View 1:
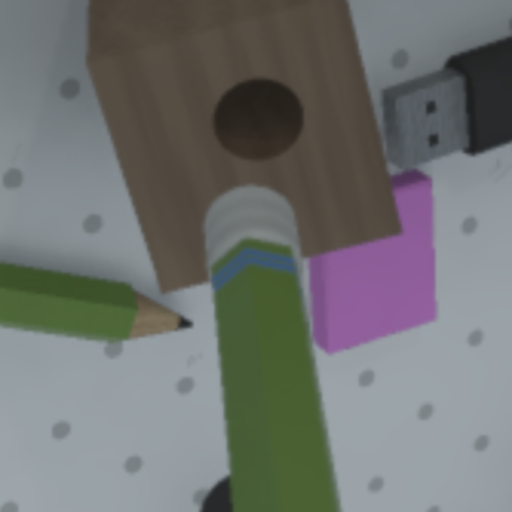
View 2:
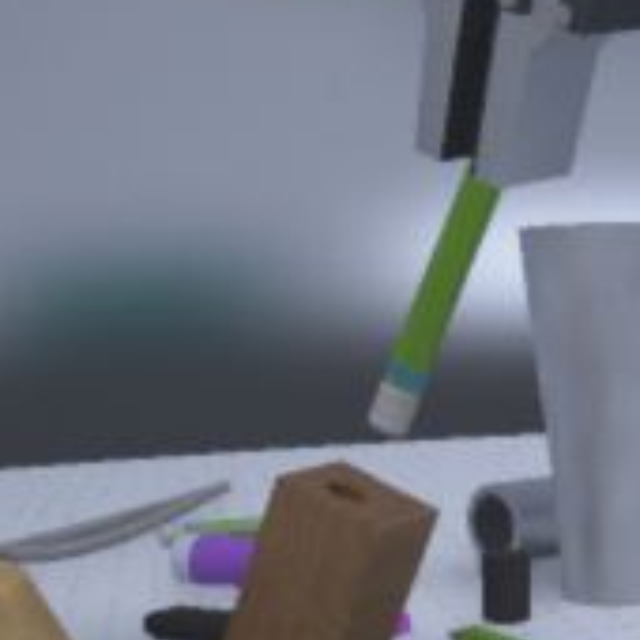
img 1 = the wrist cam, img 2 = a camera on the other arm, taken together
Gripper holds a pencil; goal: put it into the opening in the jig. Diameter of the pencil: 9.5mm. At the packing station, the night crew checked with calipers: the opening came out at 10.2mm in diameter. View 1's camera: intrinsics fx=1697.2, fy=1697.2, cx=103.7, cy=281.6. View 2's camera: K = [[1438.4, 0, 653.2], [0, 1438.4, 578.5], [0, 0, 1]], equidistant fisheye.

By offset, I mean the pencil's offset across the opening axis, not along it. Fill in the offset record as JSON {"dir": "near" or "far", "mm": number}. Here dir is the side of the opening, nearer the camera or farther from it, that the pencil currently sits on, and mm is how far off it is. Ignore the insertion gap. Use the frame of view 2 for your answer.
{"dir": "far", "mm": 1.2}
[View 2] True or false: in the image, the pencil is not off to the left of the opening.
True
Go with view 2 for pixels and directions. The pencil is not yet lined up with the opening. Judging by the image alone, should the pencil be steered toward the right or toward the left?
Toward the left
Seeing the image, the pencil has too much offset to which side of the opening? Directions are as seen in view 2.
The right
